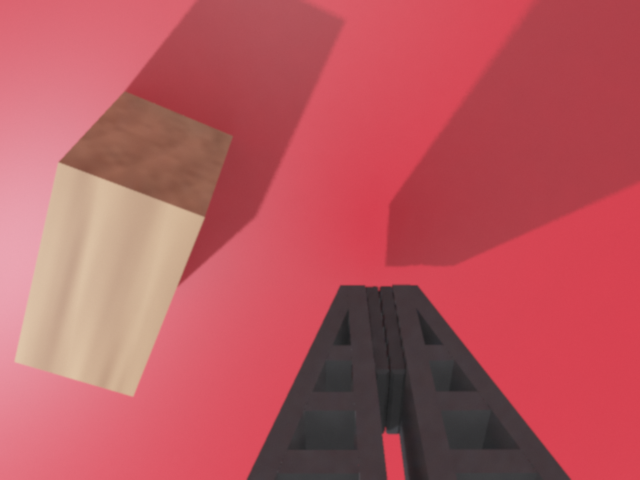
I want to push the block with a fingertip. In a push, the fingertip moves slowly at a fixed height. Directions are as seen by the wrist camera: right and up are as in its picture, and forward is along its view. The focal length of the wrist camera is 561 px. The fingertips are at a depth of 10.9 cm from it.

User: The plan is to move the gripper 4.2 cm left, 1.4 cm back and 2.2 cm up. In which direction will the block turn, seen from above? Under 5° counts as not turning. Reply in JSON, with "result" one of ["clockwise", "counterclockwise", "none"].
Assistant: {"result": "counterclockwise"}
